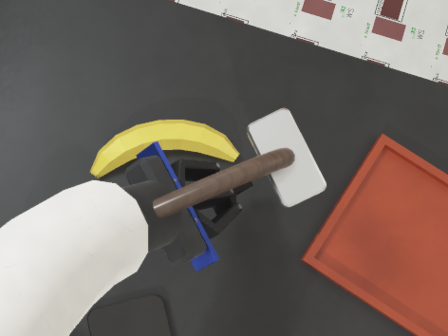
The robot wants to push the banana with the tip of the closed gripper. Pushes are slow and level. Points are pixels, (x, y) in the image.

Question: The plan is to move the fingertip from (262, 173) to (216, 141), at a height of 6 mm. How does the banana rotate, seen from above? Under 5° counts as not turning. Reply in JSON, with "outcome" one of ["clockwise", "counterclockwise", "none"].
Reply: {"outcome": "counterclockwise"}
